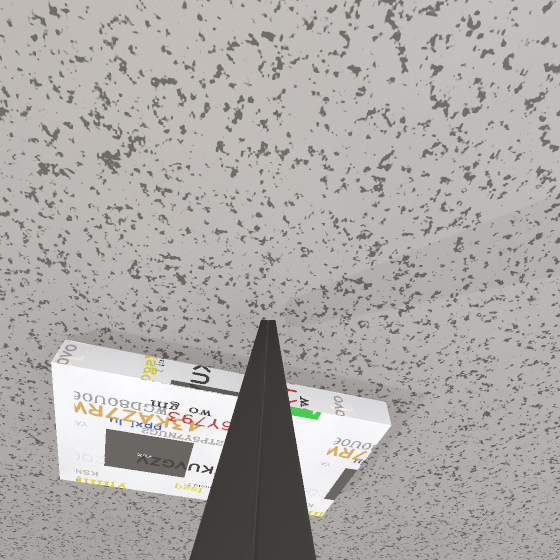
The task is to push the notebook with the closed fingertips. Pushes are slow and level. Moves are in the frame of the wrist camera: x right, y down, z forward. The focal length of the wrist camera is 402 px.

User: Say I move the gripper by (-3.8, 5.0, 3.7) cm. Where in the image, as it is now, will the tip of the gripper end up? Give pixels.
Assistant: (193, 420)

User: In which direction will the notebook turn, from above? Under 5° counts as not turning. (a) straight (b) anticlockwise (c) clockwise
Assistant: b

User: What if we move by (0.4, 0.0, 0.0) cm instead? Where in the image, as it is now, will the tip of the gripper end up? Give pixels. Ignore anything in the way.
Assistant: (279, 330)

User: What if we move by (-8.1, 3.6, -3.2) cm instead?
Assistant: (18, 452)
